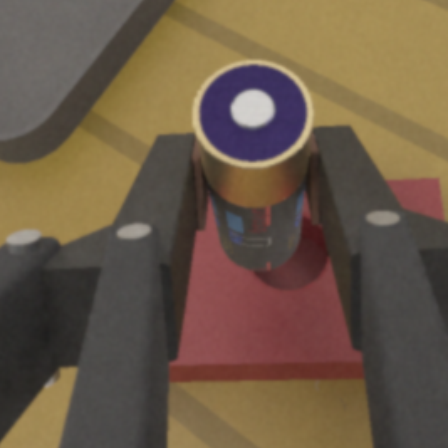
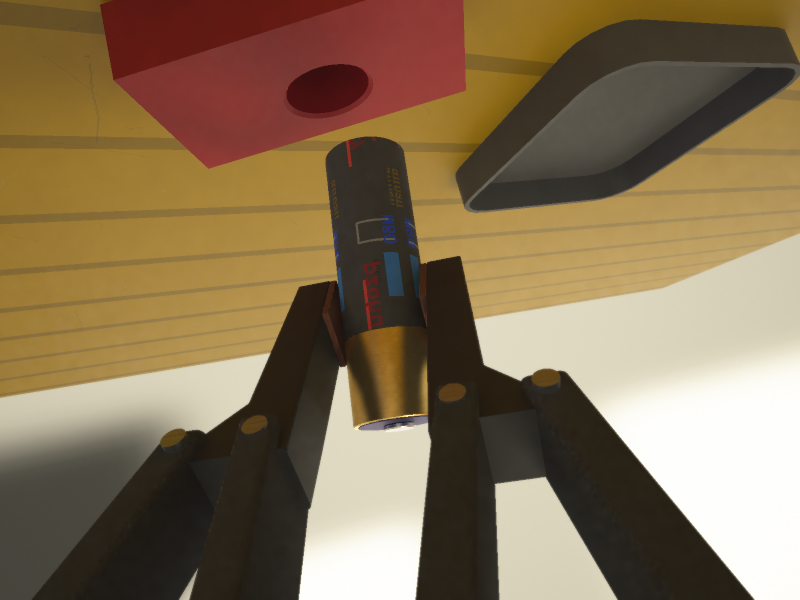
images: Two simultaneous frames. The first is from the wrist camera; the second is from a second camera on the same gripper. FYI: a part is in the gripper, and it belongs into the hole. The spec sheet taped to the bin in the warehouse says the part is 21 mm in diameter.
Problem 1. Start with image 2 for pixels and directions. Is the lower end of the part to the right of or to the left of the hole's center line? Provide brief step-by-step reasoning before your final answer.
Tip at [364, 157], hole at [328, 93]
Gap along the axis ≈ 23.9 mm
Pushed straight in, it lands at [343, 79]
Its miss has a component of 17.9 px right
Scale that way ≈ 3.62 px/mm
Offset = 17.9 / 3.62 = 4.9 mm
Answer: right
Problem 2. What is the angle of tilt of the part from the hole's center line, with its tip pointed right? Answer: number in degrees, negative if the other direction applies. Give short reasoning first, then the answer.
Tip at [364, 157]
50 mm back along its center line: [388, 340]
If it were straight, that would be at [413, 339]
The difference has a component of 24.6 px left
At about 4.1 px/mm, that's 24.6 / 4.1 = 6.0 mm
Its rear end leans asin(6.0 / 50) = 7° that way, so its tip points right
Answer: 7
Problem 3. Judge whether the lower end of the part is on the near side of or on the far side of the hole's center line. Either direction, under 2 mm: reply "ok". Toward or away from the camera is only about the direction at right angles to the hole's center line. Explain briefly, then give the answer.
Image 2: tip at [364, 157], hole at [328, 93]
Image 1: tip at [259, 231], hole at [288, 249]
Let g be the gap along the axis, d the offset away from image 2's camera, and s the offset to the right in image 2
s ≈ 4.9 mm
In image 2 it looks 17.8 mm out along the axis: 0.85 g + 0.53 d - 0.01 s = 17.8
In image 1 it looks 6.3 mm out along the axis: 0.38 g + 0.88 d + 0.28 s = 6.3
Solving: g = 24.0 mm, d = -4.7 mm
Answer: near side
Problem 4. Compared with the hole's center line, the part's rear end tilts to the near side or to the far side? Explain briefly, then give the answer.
If it were straight, the part would be seen about 64° from end-on
It's seen about 59° from end-on
Its rear end leans 64 - 59 = 5° to the near side, so its tip points to the far side
Answer: near side
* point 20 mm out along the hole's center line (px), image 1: [280, 221]
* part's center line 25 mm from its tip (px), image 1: [257, 198]
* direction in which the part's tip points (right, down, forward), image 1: [0.01, 0.45, 0.89]
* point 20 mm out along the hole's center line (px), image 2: [345, 157]
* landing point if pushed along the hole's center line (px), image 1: [269, 264]
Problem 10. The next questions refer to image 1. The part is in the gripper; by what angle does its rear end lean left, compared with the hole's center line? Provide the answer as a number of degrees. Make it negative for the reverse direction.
-5
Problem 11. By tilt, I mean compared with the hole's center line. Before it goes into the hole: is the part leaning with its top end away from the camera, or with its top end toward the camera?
toward
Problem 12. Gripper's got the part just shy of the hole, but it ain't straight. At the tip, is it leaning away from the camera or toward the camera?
Away
